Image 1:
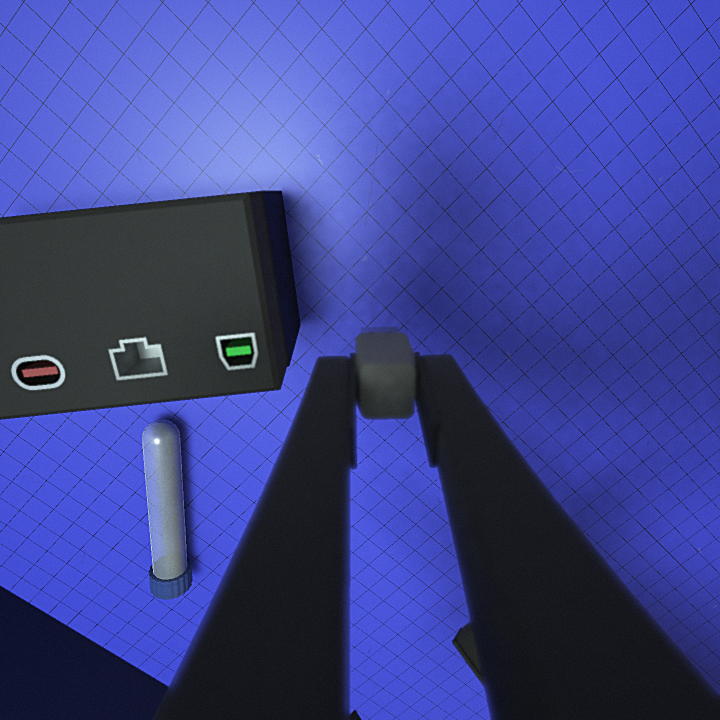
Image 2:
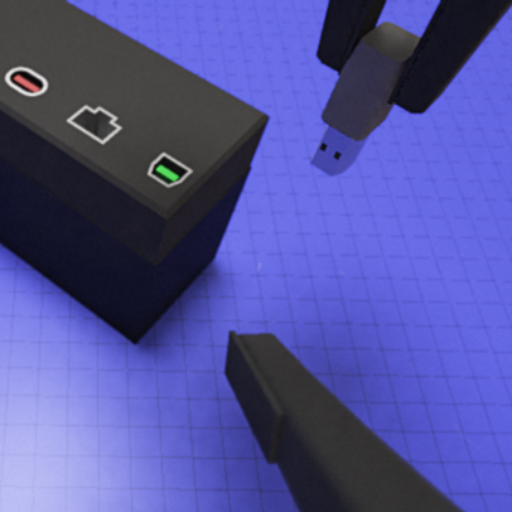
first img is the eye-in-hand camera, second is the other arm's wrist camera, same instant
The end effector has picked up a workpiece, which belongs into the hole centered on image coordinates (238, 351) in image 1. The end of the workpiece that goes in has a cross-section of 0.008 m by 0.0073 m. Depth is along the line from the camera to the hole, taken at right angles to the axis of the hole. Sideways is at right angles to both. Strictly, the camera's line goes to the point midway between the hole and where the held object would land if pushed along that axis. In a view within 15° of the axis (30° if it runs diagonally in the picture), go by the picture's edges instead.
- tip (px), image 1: (378, 342)
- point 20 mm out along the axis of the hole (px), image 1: (221, 378)
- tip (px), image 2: (329, 162)
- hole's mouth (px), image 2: (168, 171)
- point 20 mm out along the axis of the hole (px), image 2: (181, 113)
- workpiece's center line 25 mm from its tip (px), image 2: (381, 63)
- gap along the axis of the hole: 23.9 mm
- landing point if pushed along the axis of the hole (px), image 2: (292, 229)
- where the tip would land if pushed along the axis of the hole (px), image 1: (371, 316)

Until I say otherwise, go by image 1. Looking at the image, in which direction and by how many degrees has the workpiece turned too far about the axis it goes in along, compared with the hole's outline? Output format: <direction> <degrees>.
clockwise 5

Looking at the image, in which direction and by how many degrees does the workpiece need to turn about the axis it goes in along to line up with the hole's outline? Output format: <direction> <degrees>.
counterclockwise 5

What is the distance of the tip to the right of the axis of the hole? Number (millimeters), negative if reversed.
32.3

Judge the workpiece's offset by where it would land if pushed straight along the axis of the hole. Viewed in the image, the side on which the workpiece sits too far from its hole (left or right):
Right

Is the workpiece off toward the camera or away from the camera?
toward the camera

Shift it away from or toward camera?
Away

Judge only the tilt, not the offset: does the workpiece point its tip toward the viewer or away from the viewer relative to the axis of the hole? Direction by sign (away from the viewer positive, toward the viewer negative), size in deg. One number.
1
